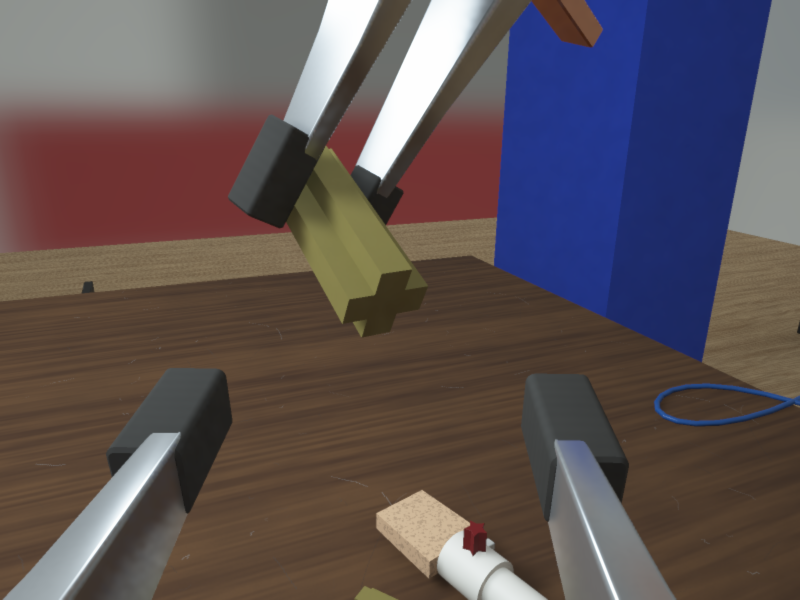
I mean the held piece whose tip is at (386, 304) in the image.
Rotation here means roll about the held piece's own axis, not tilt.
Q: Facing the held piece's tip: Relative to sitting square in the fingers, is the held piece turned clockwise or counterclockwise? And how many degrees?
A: 30° counterclockwise
